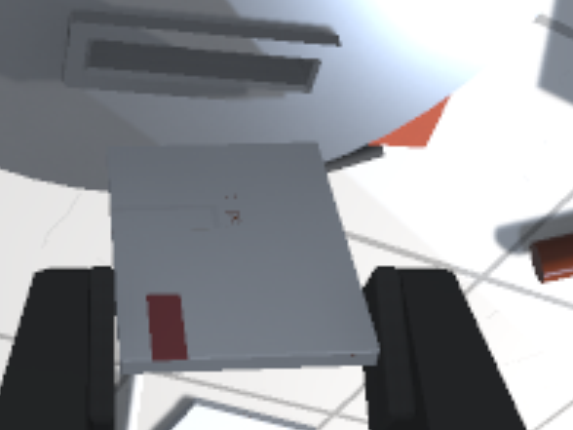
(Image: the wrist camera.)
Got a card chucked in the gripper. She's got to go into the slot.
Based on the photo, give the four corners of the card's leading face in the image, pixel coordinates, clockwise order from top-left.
x=106, y=145, x=317, y=140, x=314, y=155, x=107, y=160
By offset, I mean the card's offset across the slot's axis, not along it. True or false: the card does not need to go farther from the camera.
True
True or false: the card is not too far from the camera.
False
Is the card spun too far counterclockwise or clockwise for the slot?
Counterclockwise
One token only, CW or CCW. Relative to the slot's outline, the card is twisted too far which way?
CCW
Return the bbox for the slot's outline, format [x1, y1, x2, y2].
[88, 43, 315, 89]
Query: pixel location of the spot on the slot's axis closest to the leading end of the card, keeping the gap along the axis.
x=209, y=101
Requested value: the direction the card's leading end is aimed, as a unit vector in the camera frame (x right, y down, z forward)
[-0.07, -0.70, 0.72]
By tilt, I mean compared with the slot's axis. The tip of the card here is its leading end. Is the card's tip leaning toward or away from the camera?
It's leaning away from the camera.
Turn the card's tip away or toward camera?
toward
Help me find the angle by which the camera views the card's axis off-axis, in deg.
38°
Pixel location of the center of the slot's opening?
x=202, y=67
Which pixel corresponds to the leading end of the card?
x=212, y=150
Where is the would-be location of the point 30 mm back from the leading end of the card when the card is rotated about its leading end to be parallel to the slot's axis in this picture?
x=249, y=363
